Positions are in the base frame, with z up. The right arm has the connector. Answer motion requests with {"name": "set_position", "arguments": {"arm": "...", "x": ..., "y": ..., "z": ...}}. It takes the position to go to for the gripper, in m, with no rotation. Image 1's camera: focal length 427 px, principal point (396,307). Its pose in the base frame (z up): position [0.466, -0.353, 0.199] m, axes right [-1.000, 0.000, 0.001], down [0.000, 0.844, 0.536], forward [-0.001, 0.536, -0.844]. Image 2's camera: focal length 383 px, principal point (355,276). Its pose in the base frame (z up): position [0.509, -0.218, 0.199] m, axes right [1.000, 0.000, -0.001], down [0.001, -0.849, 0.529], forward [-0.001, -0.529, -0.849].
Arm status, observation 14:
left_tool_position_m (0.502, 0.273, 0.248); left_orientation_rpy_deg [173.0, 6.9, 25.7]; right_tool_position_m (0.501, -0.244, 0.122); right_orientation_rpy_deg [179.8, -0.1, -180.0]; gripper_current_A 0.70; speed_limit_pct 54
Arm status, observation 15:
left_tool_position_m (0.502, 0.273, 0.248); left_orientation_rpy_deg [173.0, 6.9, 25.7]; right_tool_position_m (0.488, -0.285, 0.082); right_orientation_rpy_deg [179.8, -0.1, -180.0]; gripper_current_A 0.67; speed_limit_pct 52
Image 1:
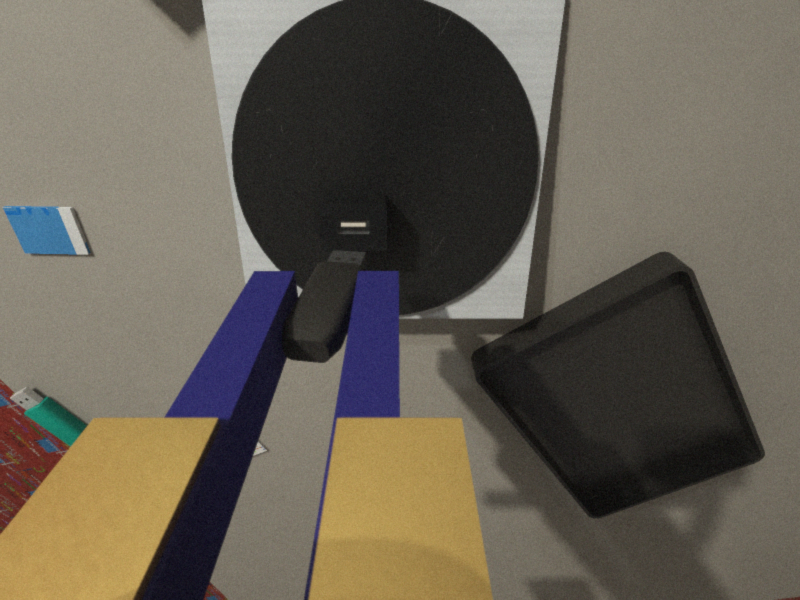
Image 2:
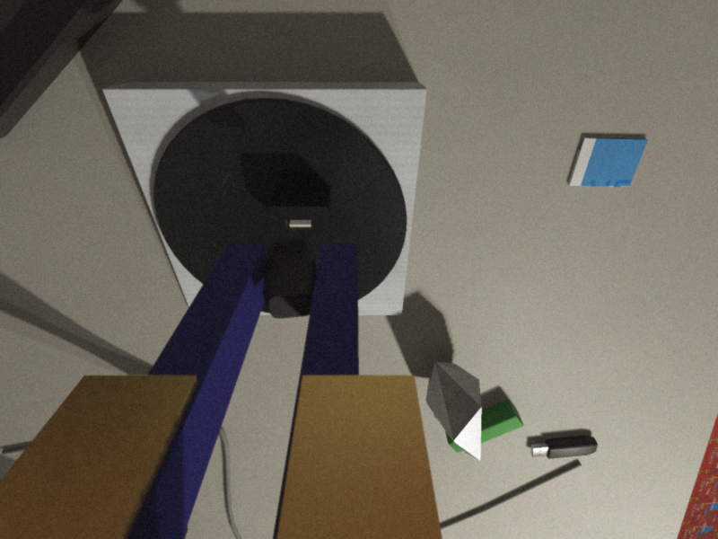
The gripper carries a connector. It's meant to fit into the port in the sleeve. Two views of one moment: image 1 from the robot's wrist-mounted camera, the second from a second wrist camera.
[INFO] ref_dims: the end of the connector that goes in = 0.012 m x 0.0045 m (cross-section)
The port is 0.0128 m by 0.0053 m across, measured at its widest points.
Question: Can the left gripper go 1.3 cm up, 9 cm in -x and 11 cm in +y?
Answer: {"name": "set_position", "arguments": {"arm": "left", "x": 0.412, "y": 0.383, "z": 0.261}}

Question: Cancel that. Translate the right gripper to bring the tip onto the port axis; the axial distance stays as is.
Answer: {"name": "set_position", "arguments": {"arm": "right", "x": 0.489, "y": -0.291, "z": 0.081}}

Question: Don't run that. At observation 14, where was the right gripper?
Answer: (0.501, -0.244, 0.122)
